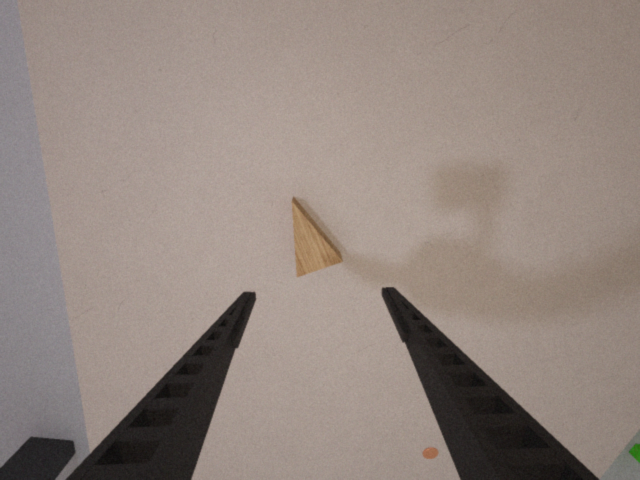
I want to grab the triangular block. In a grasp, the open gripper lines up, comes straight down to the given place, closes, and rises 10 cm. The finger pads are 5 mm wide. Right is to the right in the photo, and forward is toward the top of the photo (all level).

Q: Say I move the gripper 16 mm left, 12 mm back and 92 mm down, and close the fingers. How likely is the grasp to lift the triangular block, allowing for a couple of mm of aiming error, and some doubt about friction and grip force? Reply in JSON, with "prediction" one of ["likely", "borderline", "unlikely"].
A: {"prediction": "unlikely"}

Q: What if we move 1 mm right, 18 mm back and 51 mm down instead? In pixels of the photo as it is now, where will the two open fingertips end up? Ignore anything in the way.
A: (273, 279) and (365, 276)

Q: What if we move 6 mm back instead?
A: (257, 304) and (380, 300)
